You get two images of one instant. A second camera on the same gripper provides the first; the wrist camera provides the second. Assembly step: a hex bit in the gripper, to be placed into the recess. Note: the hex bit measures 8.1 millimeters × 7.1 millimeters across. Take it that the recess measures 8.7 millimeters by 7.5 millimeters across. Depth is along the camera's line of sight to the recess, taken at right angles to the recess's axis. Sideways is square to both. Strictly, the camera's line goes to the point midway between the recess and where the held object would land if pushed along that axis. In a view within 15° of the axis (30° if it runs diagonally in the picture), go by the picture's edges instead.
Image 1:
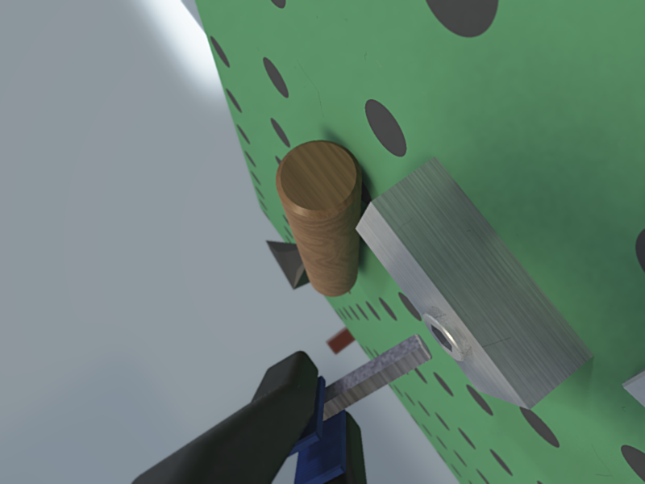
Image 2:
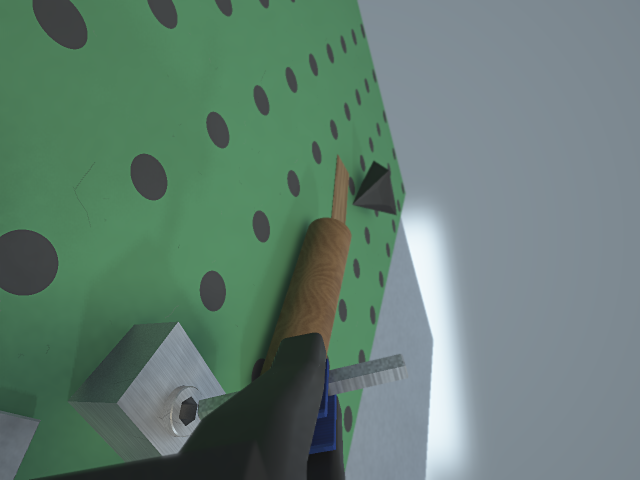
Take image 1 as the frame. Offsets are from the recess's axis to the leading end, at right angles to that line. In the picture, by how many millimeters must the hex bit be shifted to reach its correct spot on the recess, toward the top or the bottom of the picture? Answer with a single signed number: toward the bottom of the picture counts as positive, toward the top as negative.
+1 mm
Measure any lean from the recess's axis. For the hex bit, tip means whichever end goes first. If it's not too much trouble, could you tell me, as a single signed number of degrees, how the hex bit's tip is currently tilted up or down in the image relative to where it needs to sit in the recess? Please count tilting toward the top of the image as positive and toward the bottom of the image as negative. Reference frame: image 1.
-7°
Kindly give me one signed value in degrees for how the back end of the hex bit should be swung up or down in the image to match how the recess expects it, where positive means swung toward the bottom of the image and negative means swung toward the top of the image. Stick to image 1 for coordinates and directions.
+7°
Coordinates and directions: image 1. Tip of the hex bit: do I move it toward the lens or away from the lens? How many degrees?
Away from the lens, 18°
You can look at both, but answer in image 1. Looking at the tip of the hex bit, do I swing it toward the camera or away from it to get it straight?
Away
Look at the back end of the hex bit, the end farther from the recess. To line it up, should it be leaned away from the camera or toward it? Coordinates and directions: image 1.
Toward it
